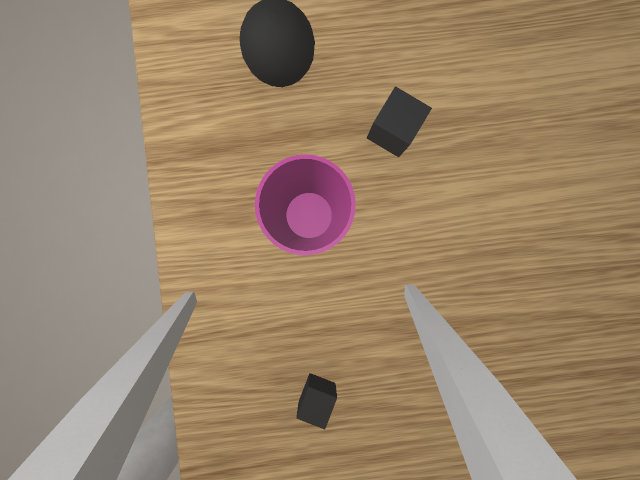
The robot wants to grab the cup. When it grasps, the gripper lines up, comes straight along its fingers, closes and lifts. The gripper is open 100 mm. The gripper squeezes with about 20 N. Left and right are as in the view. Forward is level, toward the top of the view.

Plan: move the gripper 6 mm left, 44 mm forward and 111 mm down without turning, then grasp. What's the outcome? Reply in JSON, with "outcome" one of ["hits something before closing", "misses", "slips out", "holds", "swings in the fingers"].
{"outcome": "holds"}

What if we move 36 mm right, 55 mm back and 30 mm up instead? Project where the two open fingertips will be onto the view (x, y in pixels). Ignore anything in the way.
(256, 458) and (523, 448)

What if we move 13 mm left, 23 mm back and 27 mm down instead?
(192, 328) and (368, 322)

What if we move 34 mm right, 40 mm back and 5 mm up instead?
(264, 384) and (481, 377)

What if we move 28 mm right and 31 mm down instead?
(265, 287) and (436, 281)
